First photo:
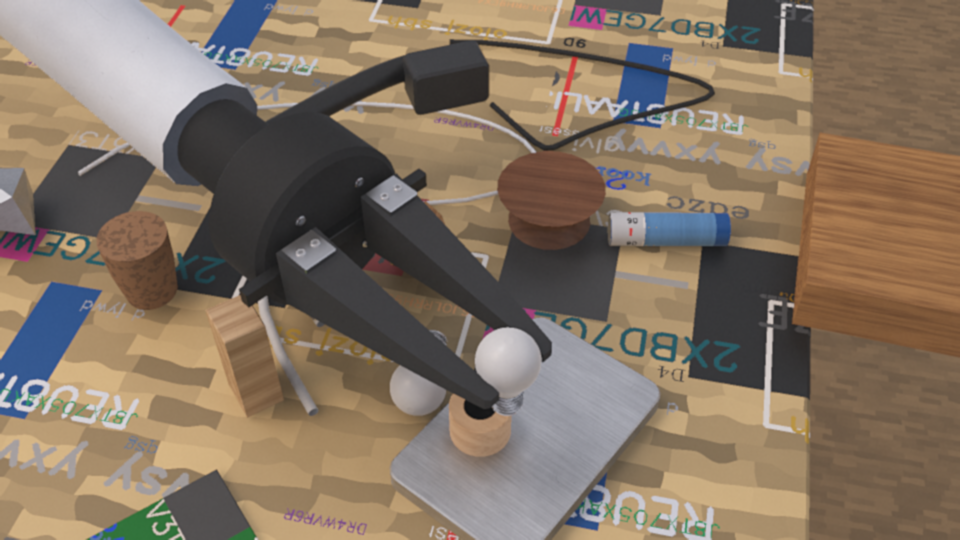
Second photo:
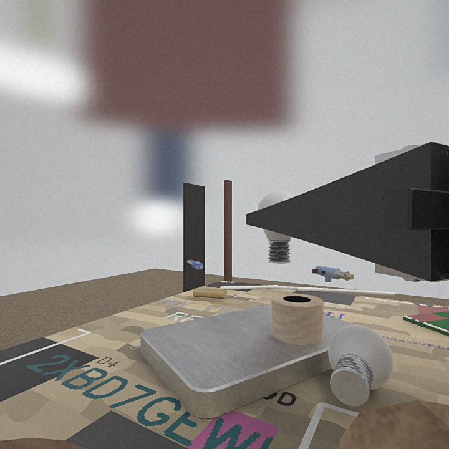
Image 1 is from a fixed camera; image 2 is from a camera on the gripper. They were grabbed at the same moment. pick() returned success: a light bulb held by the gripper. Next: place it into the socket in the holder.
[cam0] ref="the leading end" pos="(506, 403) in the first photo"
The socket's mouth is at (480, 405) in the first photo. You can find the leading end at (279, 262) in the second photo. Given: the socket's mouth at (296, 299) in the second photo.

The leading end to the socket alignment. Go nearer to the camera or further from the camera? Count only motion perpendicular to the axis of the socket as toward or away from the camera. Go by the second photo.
Nearer
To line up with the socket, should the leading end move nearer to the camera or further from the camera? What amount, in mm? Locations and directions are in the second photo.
12.8 mm nearer
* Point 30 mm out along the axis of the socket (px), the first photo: (480, 366)
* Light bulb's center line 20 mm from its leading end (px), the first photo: (507, 376)
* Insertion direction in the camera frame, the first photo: [0.00, 0.66, 0.75]
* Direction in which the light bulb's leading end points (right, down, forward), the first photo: [0.00, 0.66, 0.75]
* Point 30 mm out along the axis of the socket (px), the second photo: (296, 246)
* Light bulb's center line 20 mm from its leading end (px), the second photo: (279, 229)
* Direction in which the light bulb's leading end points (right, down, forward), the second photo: [0.00, 1.00, 0.00]
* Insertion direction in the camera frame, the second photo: [0.00, 1.00, 0.00]
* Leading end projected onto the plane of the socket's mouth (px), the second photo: (279, 293)
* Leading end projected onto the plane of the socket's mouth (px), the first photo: (506, 427)
